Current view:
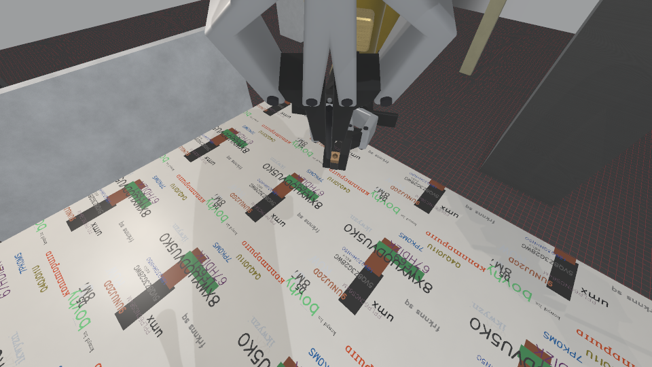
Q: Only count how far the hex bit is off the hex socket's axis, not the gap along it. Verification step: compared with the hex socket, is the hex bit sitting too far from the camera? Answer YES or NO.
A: NO

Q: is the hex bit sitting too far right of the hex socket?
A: no

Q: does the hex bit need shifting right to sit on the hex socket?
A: yes

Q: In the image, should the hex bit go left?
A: No
